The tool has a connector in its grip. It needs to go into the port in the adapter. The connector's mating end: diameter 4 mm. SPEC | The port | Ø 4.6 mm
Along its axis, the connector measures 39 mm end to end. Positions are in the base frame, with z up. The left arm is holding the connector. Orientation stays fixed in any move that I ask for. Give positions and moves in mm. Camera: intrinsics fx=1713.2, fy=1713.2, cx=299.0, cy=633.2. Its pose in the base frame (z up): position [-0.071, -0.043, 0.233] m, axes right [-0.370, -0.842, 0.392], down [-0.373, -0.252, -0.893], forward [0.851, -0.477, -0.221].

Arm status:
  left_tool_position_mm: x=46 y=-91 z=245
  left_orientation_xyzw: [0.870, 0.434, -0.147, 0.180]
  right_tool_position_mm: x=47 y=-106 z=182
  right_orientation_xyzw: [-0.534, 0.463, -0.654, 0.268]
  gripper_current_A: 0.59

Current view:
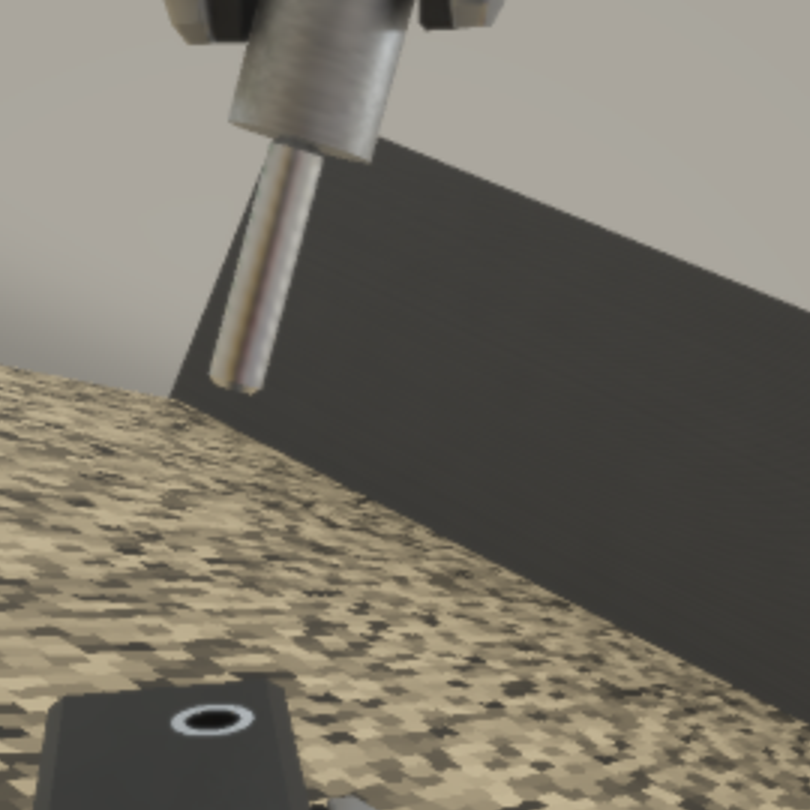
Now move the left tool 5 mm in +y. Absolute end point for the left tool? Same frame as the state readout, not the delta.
x=46 y=-86 z=245
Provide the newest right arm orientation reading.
[-0.534, 0.463, -0.654, 0.268]
